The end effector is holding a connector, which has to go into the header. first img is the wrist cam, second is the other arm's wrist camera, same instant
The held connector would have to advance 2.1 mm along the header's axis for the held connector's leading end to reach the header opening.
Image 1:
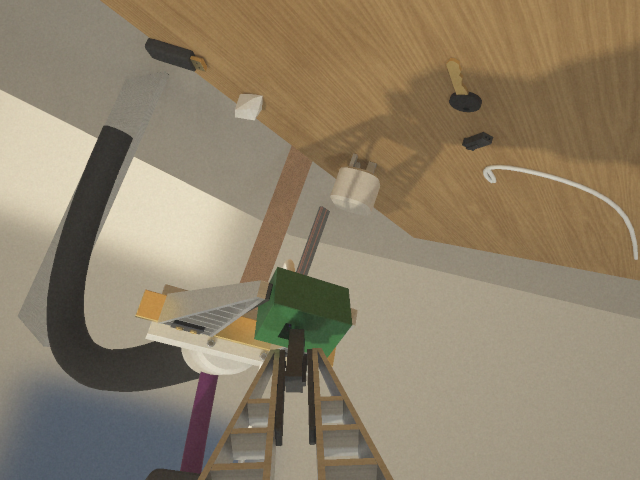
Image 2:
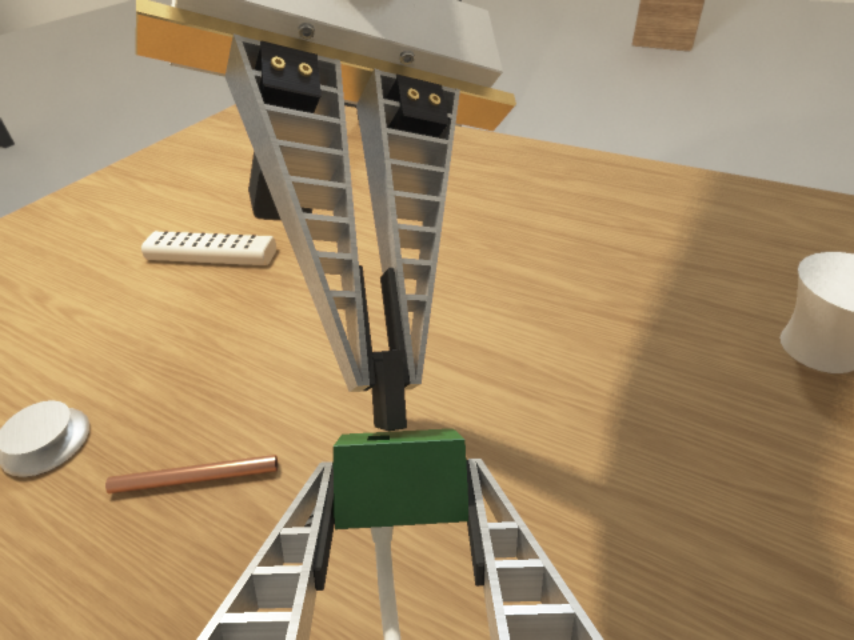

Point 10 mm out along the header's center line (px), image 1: (287, 353)
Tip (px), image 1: (297, 335)
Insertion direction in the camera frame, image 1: [-0.01, -0.62, 0.79]
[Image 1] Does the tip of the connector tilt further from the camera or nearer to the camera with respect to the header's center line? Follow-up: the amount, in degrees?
2° nearer
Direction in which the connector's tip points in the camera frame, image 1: [0.04, -0.64, 0.77]
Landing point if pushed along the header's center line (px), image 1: (297, 331)
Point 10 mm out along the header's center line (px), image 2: (377, 398)
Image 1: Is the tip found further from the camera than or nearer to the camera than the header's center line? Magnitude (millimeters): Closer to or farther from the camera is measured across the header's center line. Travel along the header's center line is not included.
0.5 mm nearer
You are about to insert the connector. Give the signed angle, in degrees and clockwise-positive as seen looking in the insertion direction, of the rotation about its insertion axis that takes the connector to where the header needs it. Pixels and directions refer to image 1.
+24°
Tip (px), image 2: (390, 428)
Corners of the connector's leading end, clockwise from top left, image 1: (289, 328), (304, 328), (304, 343), (290, 342)
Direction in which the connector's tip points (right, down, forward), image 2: [0.07, 1.00, -0.06]
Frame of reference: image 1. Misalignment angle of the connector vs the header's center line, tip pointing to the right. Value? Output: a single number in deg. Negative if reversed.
2
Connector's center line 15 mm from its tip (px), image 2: (386, 370)
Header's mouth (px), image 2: (378, 437)
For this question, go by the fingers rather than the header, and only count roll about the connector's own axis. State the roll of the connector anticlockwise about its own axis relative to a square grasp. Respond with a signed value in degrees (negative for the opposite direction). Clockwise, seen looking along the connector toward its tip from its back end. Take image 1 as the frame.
0
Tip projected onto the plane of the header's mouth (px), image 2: (390, 436)
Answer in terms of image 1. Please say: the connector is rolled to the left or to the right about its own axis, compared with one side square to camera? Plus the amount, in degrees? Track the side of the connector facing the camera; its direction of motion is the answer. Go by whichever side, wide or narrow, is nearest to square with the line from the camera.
5° left
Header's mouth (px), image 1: (288, 331)
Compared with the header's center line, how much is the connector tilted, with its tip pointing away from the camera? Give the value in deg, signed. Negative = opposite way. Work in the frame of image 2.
2
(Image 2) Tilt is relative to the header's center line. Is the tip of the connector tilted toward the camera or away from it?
away
